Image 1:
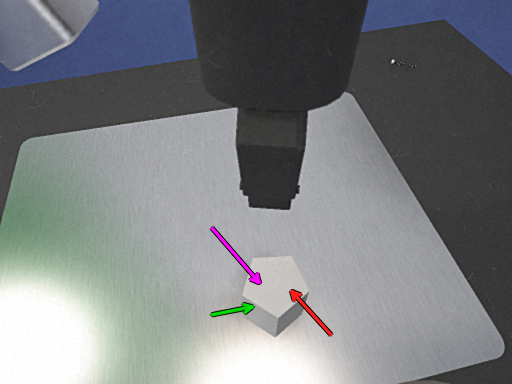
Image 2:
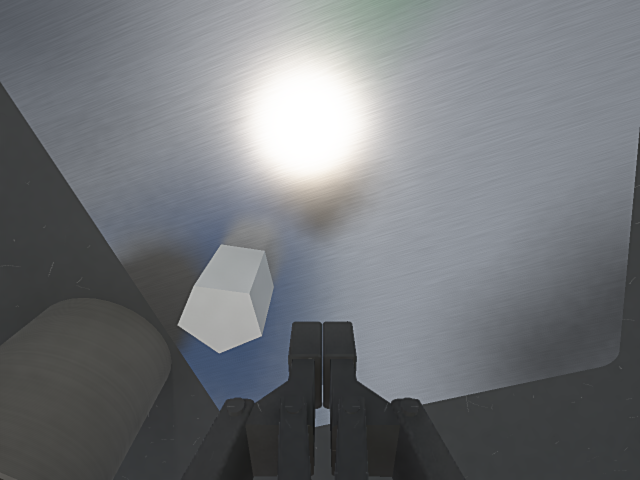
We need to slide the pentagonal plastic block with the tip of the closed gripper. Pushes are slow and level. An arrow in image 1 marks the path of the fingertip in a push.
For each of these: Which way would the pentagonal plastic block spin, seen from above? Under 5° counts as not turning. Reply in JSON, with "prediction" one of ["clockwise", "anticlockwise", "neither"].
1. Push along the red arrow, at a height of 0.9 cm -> {"prediction": "anticlockwise"}
